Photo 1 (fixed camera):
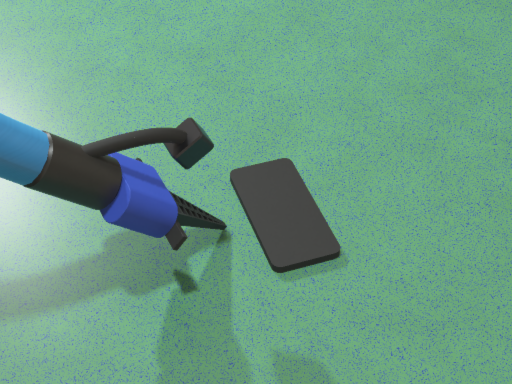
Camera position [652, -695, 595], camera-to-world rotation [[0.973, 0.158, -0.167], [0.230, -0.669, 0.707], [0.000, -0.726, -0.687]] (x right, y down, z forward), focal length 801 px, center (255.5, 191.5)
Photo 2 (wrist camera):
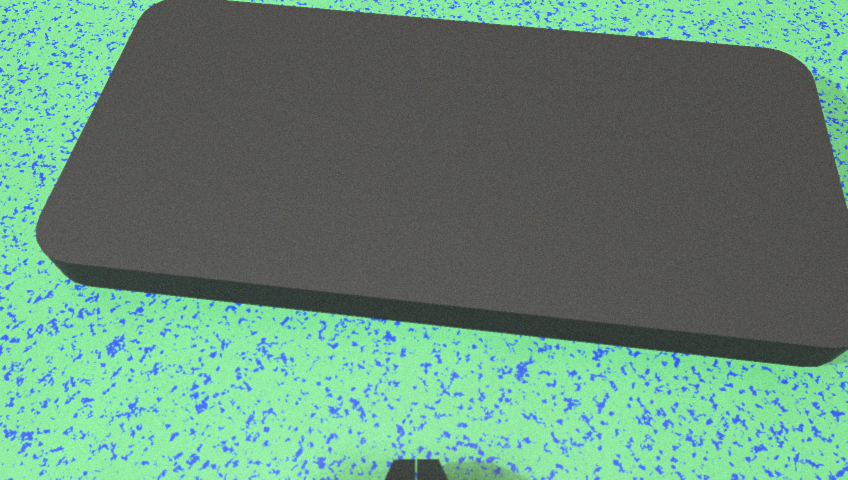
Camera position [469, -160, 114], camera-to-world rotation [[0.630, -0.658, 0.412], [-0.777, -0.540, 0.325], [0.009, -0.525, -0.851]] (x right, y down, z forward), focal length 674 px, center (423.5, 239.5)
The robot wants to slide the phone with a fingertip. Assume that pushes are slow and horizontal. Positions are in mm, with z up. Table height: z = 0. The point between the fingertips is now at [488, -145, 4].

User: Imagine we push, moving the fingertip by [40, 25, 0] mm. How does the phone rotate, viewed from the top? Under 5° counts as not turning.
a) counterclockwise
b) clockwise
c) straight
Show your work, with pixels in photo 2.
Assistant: The push goes from [416, 473] to [447, 224].
In photo 2, it goes mostly up.
The center of mass is at [454, 157].
The push's line passes through the center of mass.
Pushing up, through the center of mass, slides it with almost no turn.
Answer: c
